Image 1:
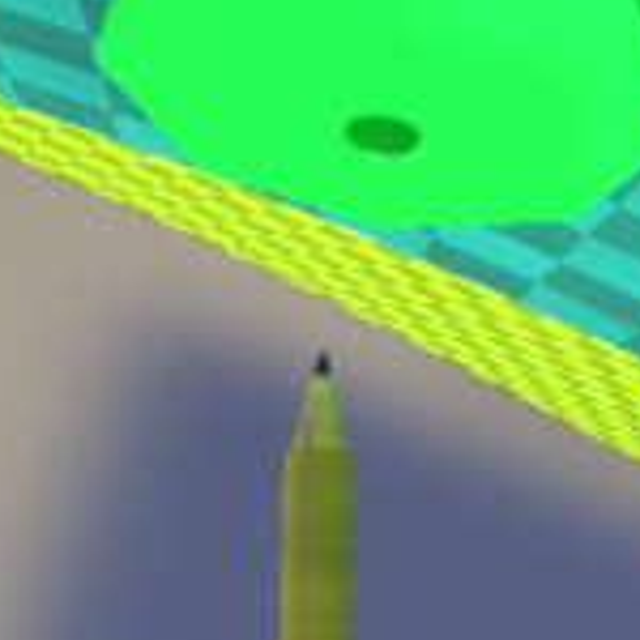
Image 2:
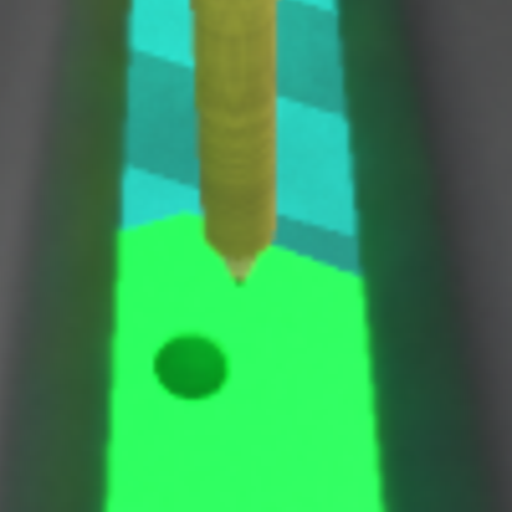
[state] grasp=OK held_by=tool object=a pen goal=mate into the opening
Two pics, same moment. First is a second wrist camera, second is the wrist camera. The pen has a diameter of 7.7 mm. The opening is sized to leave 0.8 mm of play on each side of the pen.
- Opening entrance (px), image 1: (383, 138)
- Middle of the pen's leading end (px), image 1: (323, 353)
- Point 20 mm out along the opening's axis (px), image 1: (355, 275)
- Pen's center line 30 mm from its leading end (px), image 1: (317, 606)
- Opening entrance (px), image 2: (190, 365)
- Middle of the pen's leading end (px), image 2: (239, 283)
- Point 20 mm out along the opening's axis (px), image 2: (210, 297)
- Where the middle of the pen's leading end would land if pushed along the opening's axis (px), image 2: (202, 398)
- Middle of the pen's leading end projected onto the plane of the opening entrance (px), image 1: (372, 116)
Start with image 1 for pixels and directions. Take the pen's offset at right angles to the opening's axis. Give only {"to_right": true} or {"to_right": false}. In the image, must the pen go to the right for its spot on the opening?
{"to_right": true}
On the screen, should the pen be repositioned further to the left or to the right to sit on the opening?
It should be repositioned further to the right.
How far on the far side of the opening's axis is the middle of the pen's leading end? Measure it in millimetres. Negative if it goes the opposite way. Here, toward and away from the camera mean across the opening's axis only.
-4.5
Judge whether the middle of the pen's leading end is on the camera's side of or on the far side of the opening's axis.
Camera's side
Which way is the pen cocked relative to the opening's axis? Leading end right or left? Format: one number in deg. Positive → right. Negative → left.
-9
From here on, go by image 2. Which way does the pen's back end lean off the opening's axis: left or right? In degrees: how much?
Left, 8°
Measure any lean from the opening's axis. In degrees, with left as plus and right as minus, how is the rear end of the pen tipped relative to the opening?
+8°
